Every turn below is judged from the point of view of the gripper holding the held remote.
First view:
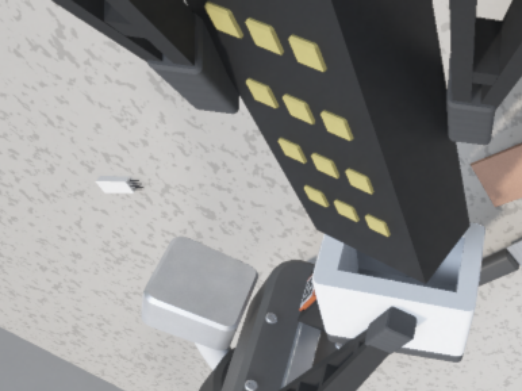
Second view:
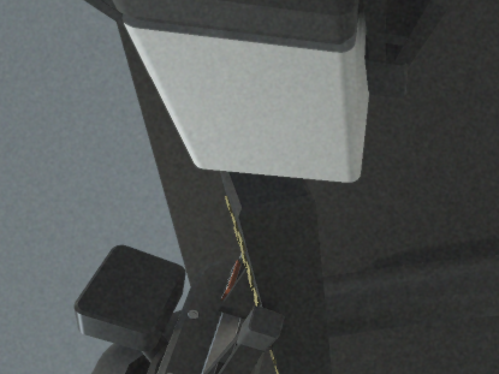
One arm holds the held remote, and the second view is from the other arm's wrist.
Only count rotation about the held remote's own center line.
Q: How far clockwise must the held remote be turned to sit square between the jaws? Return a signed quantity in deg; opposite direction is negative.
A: -29
